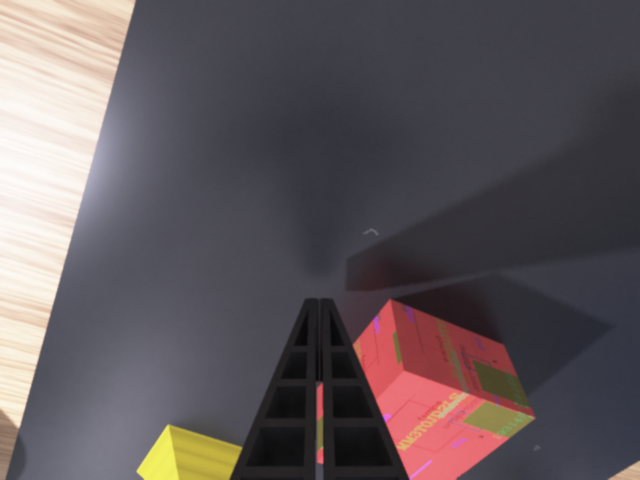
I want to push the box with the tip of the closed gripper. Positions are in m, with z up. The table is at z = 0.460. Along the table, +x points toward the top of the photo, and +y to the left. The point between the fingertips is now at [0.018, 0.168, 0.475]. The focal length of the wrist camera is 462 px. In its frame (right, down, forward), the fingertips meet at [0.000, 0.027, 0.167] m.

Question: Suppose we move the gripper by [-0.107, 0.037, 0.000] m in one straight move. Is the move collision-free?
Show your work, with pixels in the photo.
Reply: Path of the gripper's tip: [319, 314] to [244, 472]
Height above the table: 0.015 m to 0.015 m
Nothing is in the way.
Answer: Yes.
